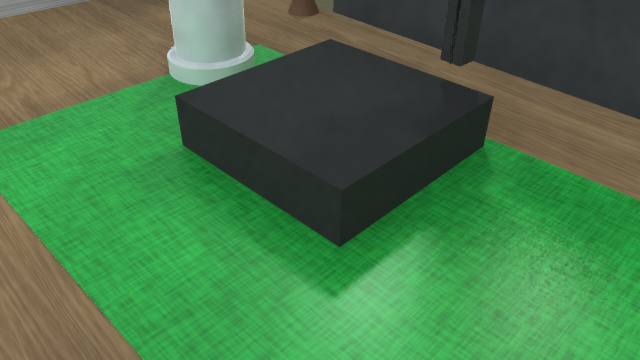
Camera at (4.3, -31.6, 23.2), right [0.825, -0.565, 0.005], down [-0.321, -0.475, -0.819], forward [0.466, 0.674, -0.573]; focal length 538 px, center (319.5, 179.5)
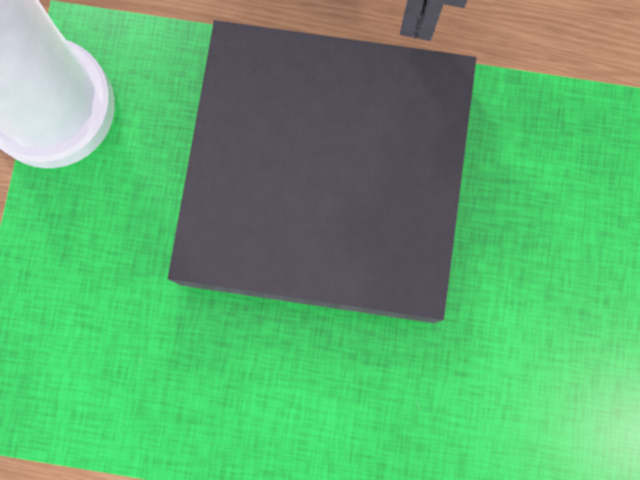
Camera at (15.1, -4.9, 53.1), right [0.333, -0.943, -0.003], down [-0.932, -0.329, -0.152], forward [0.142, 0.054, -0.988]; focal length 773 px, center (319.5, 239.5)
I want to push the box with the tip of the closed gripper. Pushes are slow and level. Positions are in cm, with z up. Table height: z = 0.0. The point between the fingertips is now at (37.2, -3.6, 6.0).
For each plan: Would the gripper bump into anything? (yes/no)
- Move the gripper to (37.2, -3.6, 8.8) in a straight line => no
